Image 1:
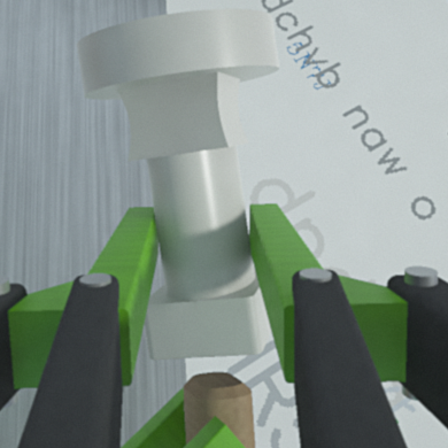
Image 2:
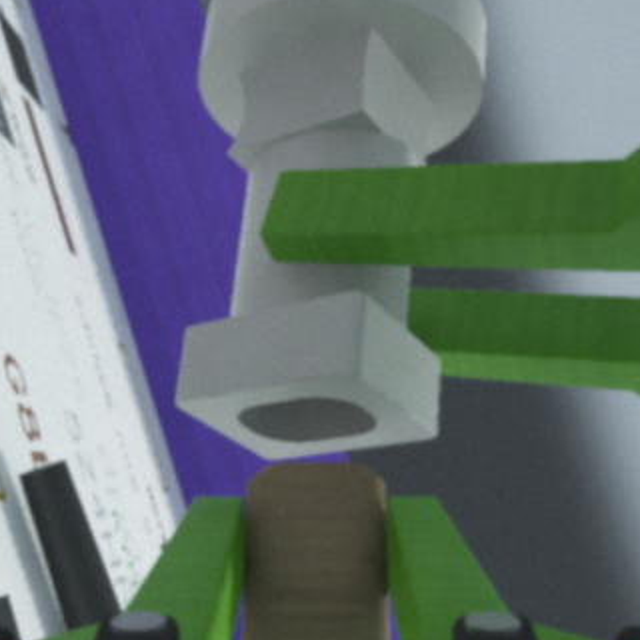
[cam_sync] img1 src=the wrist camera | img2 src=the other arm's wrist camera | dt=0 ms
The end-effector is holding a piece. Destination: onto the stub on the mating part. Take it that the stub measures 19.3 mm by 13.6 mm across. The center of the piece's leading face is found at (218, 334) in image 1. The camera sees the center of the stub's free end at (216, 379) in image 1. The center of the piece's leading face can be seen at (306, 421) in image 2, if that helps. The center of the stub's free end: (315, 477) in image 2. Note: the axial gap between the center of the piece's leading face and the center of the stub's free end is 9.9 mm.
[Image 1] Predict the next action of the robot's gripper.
Swing the piece's back end 5° right and 7° farther from the camera, pivoting on its leading end. Turn it 32° counterclockwise, as seen from its back end. Move the piece 1.2 mm left and 1.8 mm closer to the camera. Then guide it straight on.
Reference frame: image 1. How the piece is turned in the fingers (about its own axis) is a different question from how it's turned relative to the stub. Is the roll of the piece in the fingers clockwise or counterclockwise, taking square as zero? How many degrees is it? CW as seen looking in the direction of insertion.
clockwise, 14°
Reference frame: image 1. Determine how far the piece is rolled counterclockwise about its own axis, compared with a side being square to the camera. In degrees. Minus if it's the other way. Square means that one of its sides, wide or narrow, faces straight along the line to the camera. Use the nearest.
-15
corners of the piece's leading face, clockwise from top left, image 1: (184, 318), (280, 311), (261, 355), (146, 360)
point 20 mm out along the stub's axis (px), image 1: (210, 292)
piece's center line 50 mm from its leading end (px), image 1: (188, 124)
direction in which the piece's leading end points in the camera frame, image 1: [0.14, 0.99, 0.03]
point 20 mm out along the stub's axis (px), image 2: (315, 356)
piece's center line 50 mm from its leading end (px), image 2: (334, 139)
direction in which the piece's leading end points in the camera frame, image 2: [-0.09, 0.92, -0.38]
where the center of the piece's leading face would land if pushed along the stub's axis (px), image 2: (306, 482)
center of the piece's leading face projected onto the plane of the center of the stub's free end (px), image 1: (221, 377)
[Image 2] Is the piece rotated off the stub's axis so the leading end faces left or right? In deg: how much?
left, 5°
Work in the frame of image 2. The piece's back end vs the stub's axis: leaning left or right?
right
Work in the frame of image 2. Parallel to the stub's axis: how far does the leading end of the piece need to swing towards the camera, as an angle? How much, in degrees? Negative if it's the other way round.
7
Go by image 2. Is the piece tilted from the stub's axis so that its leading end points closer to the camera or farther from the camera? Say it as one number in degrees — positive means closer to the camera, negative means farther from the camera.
-7
